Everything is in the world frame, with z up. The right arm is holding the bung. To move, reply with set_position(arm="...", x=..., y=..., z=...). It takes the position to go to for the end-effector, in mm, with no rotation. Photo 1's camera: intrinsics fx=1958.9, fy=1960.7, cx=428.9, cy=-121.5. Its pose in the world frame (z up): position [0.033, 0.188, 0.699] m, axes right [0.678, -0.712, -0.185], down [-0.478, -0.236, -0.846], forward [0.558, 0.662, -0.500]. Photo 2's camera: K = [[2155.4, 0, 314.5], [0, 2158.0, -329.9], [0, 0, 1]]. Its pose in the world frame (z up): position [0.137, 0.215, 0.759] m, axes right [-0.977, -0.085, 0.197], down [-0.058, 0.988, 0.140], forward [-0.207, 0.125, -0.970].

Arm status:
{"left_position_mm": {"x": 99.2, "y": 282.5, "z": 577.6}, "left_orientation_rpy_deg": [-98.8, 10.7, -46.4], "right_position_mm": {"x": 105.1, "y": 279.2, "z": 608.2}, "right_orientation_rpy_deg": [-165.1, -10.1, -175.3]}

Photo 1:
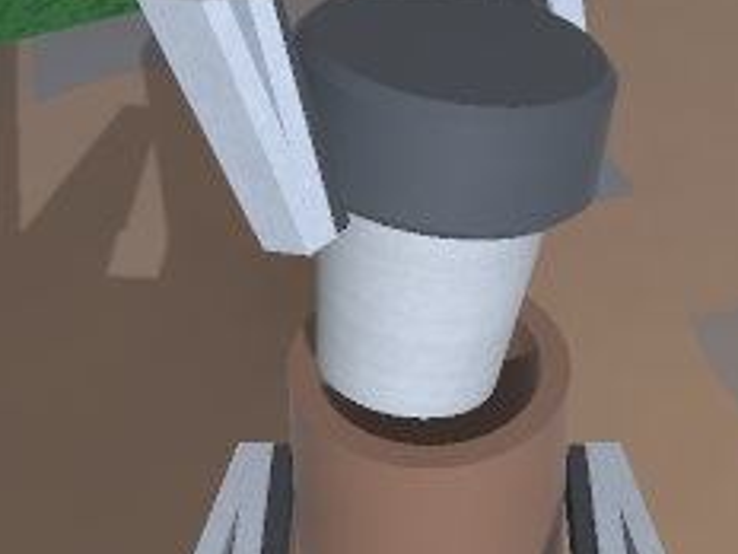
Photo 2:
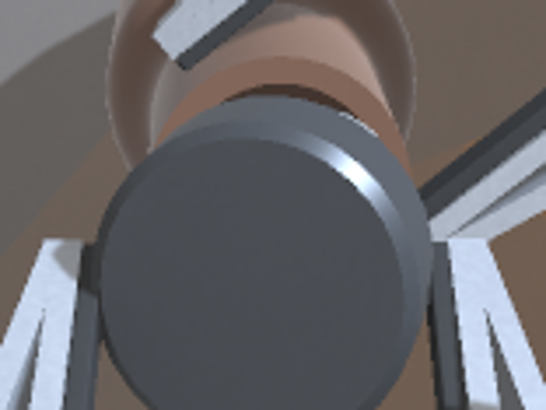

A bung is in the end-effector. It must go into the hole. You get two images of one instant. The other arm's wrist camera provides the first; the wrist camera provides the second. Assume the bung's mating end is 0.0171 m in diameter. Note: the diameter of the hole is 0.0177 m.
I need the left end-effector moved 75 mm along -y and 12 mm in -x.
set_position(arm="left", x=87.2, y=207.5, z=577.6)
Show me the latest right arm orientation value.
[-165.1, -10.1, -175.3]
